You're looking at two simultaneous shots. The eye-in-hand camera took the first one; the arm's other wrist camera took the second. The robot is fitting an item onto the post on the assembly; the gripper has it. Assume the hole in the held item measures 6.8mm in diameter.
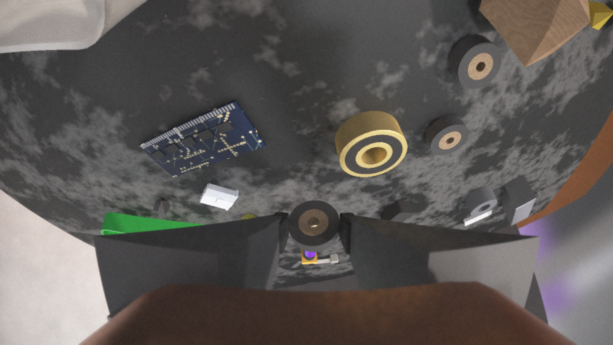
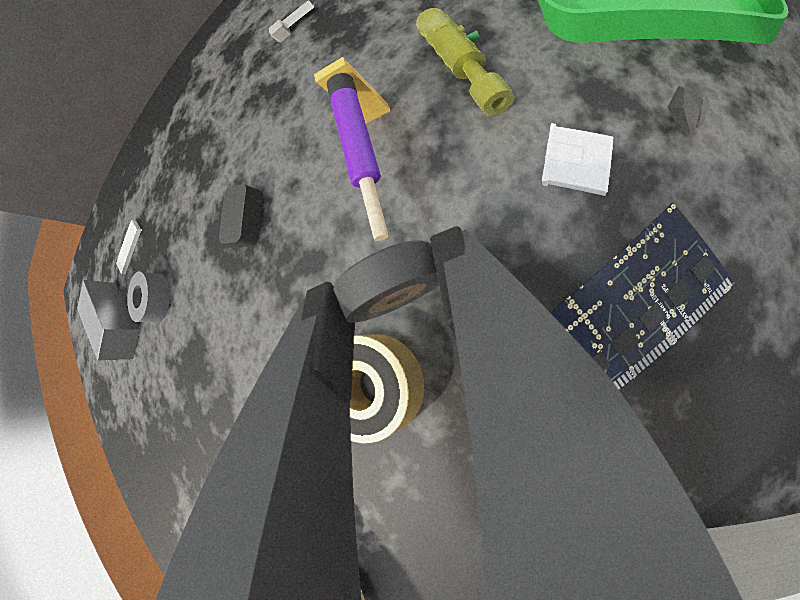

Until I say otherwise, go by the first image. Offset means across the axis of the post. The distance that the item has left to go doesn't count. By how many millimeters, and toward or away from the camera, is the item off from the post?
13.4 mm toward the camera.

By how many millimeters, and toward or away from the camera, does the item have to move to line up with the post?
13.4 mm away from the camera.

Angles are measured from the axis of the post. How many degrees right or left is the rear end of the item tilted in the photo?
10° left.

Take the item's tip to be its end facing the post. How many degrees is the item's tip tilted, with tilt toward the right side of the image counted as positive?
10°
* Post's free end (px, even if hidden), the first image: [316, 220]
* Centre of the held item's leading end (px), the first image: [315, 229]
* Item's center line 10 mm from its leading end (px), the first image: [313, 222]
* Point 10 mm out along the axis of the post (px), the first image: [317, 214]
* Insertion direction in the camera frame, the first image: [-0.06, 0.61, 0.79]
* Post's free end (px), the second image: [381, 237]
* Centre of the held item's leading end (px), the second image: [382, 267]
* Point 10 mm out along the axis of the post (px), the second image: [388, 265]
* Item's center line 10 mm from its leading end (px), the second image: [396, 297]
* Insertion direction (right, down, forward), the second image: [-0.25, -0.95, 0.18]
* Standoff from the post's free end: 13.8 mm
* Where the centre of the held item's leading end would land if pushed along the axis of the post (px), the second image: [371, 225]
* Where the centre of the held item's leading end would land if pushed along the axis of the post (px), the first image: [313, 238]
